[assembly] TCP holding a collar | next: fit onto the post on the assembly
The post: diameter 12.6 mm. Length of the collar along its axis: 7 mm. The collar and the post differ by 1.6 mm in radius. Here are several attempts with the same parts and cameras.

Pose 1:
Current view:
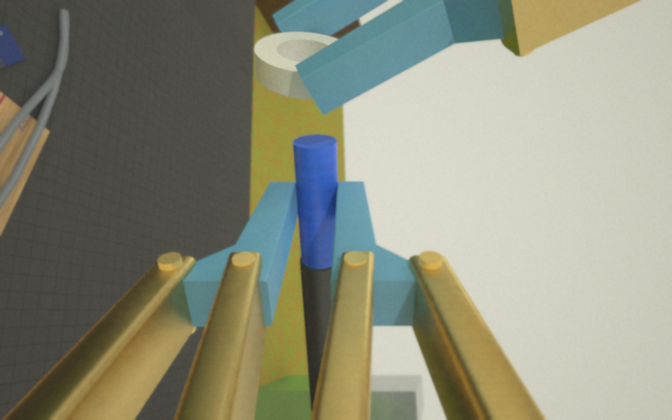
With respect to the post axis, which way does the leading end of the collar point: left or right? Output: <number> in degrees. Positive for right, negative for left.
-5
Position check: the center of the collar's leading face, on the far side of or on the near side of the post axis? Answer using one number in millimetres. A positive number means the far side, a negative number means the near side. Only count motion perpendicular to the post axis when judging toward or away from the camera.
6.3
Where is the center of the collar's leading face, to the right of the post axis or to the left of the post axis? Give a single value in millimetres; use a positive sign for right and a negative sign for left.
-1.9
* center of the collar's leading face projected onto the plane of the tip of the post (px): (308, 134)

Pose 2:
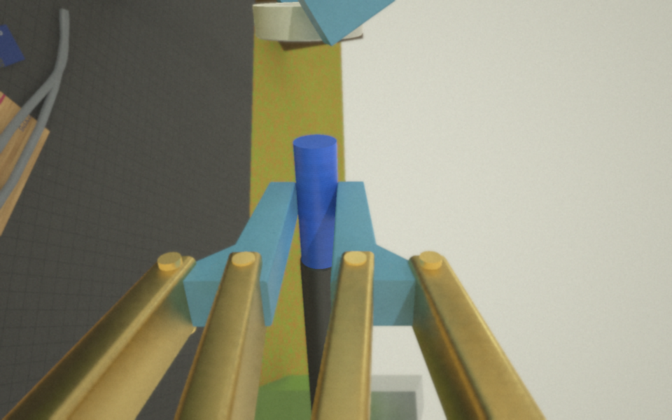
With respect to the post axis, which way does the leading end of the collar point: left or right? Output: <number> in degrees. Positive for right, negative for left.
0
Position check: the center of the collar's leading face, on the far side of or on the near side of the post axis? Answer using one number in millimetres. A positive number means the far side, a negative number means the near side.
0.0
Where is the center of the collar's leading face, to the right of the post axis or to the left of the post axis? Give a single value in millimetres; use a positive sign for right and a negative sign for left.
0.0
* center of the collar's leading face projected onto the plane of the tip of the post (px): (314, 141)

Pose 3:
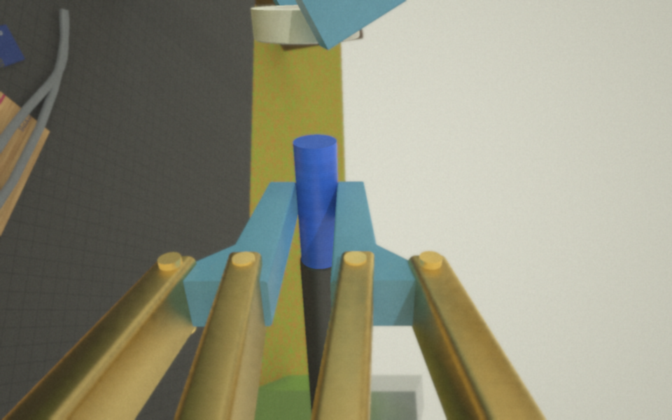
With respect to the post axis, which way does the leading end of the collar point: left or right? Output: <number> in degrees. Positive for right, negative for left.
0
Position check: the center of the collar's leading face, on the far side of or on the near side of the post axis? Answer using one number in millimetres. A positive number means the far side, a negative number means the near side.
1.6
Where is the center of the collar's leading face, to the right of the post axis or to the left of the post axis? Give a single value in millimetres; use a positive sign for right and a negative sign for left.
-0.7
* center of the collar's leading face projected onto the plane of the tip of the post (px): (312, 139)

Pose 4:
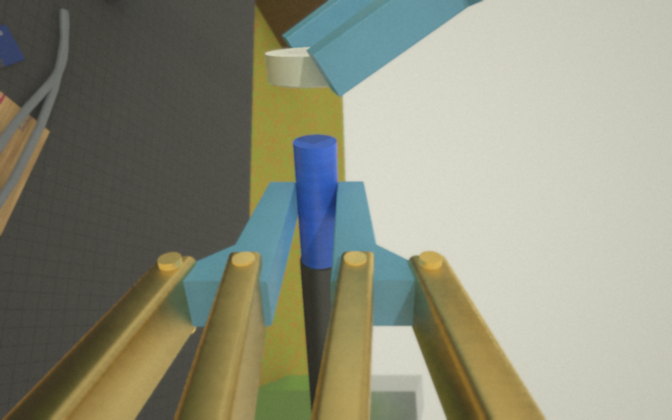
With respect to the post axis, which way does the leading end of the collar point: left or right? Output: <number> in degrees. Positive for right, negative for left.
1
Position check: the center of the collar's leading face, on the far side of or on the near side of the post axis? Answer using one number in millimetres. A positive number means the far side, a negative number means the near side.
2.2
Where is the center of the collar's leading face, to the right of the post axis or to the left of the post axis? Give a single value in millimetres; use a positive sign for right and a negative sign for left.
1.8
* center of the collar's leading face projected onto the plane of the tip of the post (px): (320, 138)

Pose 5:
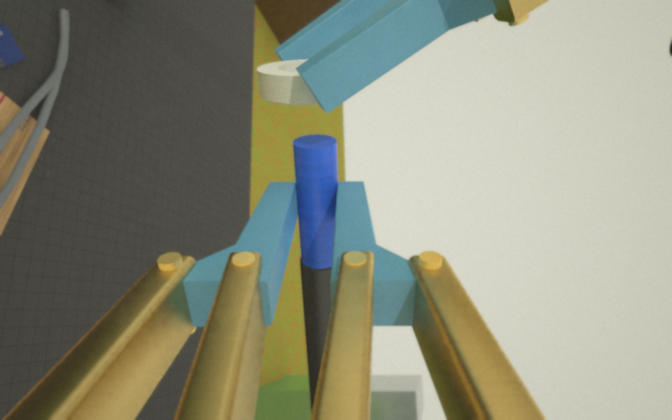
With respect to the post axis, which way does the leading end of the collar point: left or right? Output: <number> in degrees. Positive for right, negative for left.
0
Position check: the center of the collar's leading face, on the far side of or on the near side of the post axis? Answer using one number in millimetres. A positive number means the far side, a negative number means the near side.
6.2
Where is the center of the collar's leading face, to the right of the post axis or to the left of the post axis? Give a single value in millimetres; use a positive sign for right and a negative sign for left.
-1.3
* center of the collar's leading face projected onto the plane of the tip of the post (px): (310, 134)

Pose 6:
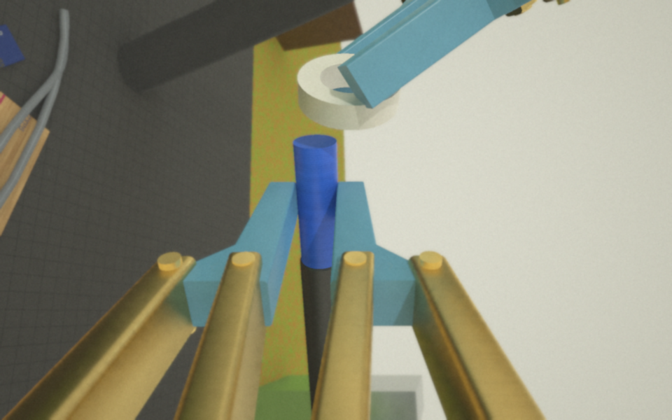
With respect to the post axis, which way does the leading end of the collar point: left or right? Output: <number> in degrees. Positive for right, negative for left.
-3
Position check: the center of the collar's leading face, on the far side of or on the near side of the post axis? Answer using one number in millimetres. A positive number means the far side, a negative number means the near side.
-1.1
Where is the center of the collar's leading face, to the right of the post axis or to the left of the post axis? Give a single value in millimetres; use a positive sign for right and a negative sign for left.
9.8
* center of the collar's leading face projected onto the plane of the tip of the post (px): (348, 141)

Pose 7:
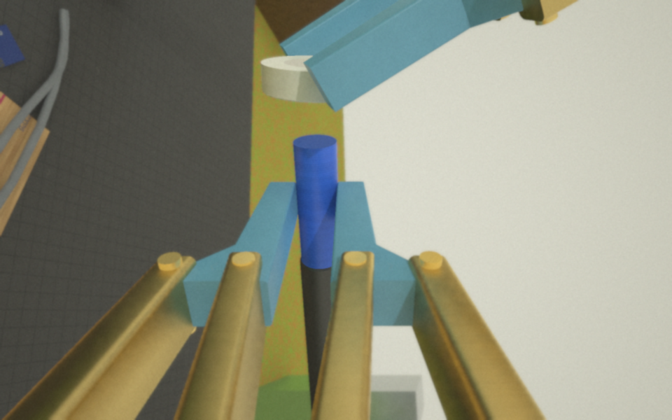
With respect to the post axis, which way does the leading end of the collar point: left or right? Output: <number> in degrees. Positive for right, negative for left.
-3
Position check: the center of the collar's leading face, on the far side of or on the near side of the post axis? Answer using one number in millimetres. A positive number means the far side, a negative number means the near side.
-1.6
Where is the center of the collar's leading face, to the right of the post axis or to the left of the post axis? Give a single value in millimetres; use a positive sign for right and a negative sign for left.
0.4
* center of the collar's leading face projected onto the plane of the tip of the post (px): (316, 143)

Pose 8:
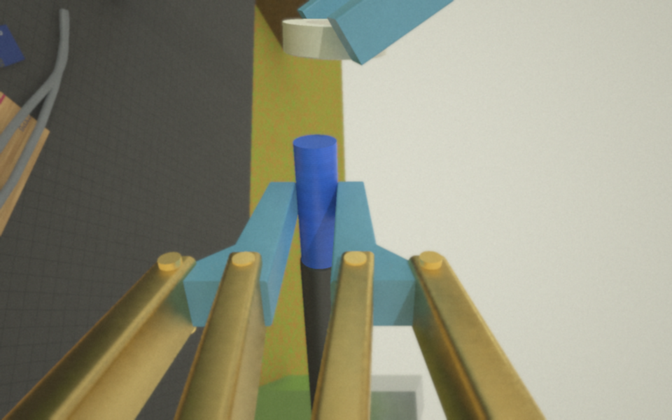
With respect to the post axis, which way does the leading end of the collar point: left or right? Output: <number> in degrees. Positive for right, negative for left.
-3
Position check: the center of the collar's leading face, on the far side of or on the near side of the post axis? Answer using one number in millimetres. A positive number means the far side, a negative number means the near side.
1.9
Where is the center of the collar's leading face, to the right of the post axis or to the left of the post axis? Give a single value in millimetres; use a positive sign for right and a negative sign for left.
6.5
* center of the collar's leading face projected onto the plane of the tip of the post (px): (337, 138)
